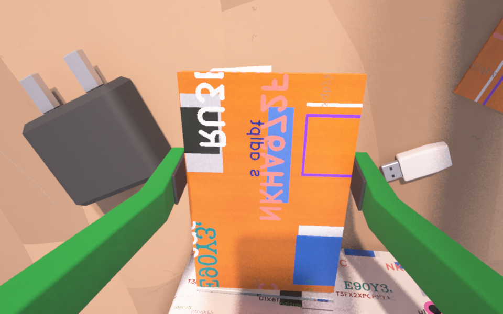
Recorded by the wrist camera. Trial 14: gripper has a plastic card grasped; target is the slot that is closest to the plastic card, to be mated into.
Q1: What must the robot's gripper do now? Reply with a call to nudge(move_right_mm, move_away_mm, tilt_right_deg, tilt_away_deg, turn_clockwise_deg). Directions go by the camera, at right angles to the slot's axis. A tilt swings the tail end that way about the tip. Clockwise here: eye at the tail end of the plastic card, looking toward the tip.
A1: nudge(-0.1, 0.2, 1, 1, 2)
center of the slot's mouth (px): [264, 295]
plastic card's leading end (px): [264, 289]
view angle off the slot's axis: 42.9°
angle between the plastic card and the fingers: 90.0°
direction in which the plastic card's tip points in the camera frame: [0.00, 0.89, 0.46]
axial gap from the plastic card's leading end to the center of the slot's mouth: 3.5 mm
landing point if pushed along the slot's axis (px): [264, 295]
